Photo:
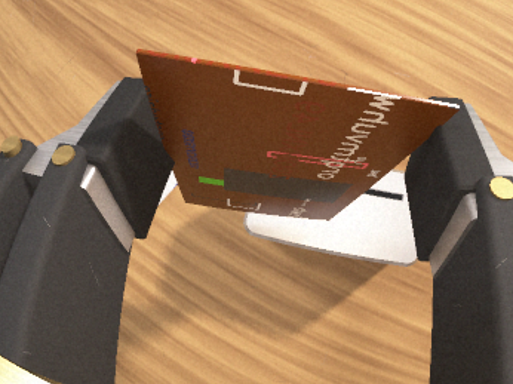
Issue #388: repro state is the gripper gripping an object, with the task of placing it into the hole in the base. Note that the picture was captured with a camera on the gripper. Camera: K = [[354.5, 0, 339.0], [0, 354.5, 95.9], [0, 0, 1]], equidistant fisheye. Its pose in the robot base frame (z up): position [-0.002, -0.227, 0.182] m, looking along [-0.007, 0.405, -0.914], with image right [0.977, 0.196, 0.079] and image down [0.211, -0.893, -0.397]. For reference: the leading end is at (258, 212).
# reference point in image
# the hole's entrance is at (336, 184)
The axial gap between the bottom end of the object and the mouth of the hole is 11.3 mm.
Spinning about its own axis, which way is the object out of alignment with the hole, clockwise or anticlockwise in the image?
It's out anticlockwise.
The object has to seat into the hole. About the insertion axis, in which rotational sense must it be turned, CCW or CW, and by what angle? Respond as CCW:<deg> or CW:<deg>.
CW:9
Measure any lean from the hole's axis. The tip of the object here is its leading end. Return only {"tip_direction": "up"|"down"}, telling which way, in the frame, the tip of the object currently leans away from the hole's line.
{"tip_direction": "down"}
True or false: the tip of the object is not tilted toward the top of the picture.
True
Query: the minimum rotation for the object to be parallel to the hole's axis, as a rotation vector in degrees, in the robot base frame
[12, -11, 0]
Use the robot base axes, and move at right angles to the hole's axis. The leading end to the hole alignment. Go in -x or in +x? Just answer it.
+x
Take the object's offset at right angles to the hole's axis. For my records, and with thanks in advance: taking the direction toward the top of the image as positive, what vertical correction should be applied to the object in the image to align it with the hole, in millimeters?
+13.2 mm
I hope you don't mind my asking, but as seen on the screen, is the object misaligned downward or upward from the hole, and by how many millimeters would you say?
Downward, 13.2 mm
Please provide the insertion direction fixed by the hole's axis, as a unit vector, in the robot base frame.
[0.00, 0.00, -1.00]
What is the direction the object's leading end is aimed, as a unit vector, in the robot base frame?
[-0.18, -0.20, -0.96]
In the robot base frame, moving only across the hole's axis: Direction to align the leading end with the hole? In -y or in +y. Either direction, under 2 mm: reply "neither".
+y
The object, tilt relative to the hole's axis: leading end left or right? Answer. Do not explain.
Left
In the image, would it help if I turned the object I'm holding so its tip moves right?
Yes
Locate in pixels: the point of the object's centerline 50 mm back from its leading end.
(275, 164)
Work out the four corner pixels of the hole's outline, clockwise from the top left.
(271, 167), (402, 195), (401, 200), (269, 172)
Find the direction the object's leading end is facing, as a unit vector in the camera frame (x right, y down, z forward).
[-0.29, 0.52, 0.80]
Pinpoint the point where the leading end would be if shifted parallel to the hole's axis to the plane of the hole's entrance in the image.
(262, 214)
